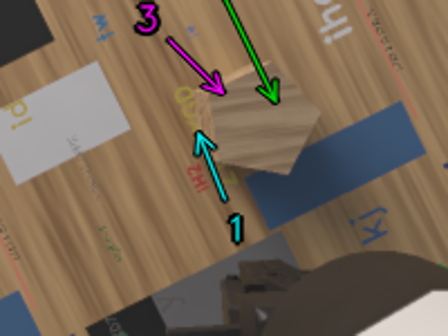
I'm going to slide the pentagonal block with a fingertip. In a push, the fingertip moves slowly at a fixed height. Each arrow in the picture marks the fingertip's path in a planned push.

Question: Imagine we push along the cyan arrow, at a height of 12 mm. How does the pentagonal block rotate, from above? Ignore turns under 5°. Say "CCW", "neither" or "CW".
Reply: CW
